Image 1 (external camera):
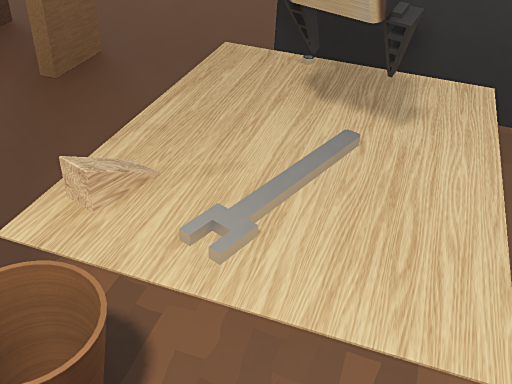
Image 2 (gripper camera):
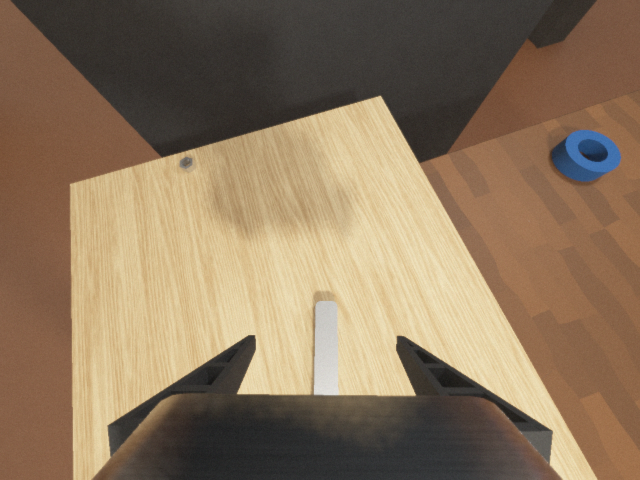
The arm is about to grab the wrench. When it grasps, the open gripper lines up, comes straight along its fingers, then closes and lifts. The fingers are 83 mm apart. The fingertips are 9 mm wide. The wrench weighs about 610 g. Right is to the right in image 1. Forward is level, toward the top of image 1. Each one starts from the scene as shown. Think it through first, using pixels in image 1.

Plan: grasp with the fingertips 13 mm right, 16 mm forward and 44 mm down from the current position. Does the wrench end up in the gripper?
Open fingertips: [322, 83] and [390, 107]
Their height above the table: 62 mm
Way in: clear.
Between the pads: nothing. They close 112 mm to the side of it.
Answer: No.

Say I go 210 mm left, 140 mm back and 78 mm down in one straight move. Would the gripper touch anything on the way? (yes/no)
Path of the gripper's tip: [352, 61] to [118, 198]
Height above the table: 105 mm to 27 mm
After 241 mm, a finger hits the wedge at [107, 170].
Answer: yes

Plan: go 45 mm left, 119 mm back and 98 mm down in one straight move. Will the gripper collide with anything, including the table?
Path of the gripper's tip: [352, 61] to [306, 210]
Height above the table: 105 mm to 7 mm
After 149 mm, a finger hits the wrench at [271, 184].
Answer: Yes
